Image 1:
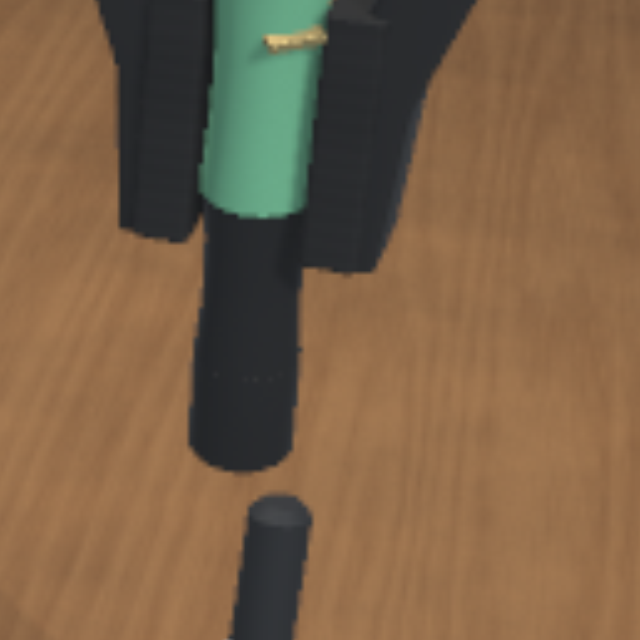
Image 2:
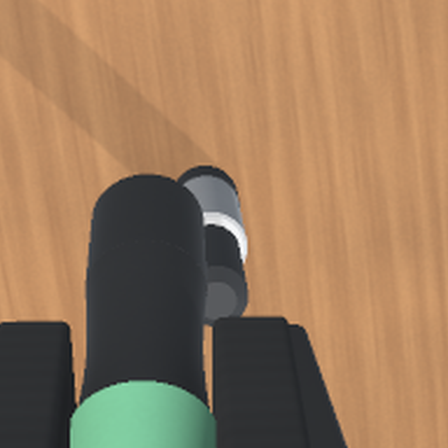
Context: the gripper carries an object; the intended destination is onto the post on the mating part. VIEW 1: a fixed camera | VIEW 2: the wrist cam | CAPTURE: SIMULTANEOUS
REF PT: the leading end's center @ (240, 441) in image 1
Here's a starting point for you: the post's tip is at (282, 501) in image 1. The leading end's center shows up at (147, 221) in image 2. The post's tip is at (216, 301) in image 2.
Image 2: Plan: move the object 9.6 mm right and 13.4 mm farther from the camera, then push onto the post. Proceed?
Not yet. Swing the object's tail end 15° closer to the camera, pivoting on its leading end. Then make that move, and guide it straight on.
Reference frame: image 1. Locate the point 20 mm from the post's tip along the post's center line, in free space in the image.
(300, 376)
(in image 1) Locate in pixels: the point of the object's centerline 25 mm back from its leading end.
(250, 307)
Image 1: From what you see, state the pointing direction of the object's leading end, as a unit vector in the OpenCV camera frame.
[0.03, 0.72, 0.69]
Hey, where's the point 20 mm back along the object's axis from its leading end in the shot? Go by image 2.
(145, 302)
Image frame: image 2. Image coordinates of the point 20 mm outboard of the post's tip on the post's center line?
(222, 353)
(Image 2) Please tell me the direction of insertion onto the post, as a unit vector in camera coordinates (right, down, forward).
[-0.01, -0.35, 0.94]
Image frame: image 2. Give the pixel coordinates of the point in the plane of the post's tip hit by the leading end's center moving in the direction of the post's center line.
(147, 217)
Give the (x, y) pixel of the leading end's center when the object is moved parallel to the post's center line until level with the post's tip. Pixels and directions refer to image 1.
(238, 455)
